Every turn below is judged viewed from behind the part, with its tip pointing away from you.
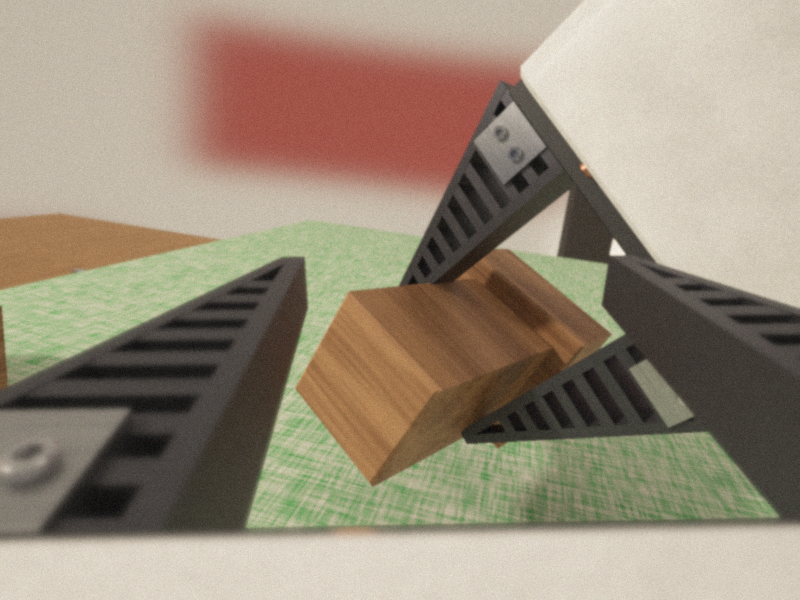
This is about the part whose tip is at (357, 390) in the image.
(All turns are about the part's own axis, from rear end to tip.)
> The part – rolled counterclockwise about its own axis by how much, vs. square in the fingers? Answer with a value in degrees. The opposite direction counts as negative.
-17
